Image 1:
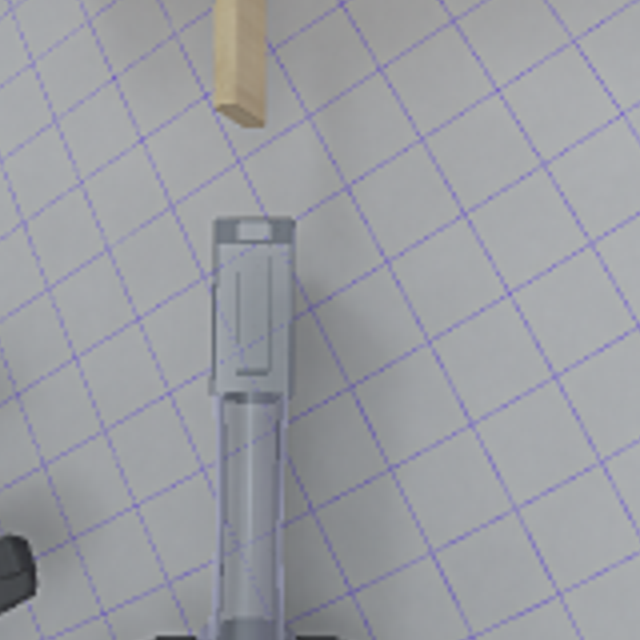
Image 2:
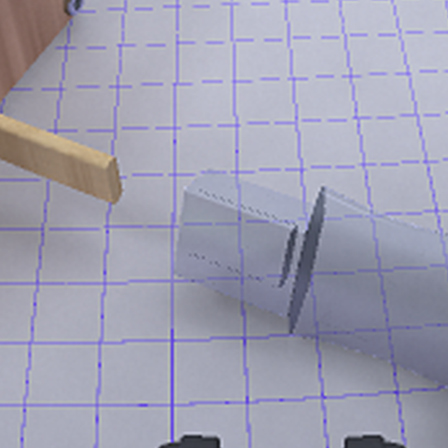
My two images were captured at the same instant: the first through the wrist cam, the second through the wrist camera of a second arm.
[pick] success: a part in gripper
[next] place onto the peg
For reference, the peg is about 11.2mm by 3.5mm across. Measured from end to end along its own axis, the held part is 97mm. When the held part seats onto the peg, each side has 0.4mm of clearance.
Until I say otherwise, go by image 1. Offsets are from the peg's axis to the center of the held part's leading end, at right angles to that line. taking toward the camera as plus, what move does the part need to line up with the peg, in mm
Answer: +3.5 mm

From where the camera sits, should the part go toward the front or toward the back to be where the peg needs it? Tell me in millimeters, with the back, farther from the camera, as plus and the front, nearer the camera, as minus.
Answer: -3.5 mm

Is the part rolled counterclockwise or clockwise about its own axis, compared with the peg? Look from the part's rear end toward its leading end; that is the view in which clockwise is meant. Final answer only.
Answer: clockwise

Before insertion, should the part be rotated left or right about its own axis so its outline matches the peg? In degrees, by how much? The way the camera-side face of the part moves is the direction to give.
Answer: 25° left

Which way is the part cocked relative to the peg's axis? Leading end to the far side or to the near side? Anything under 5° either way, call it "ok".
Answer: ok
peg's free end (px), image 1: (240, 116)
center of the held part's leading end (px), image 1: (254, 231)
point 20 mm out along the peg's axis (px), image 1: (239, 264)
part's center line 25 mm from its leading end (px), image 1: (251, 420)
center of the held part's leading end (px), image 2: (190, 221)
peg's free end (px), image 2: (114, 181)
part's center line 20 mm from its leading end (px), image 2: (295, 259)
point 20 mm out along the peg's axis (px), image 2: (215, 217)
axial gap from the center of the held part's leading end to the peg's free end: 14.9 mm
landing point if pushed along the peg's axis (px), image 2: (117, 194)
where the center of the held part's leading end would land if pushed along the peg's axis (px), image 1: (254, 124)

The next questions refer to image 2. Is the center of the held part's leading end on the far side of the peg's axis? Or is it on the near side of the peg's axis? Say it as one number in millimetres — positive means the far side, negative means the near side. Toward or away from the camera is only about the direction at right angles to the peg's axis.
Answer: 3.5

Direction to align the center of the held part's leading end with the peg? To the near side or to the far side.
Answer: near side
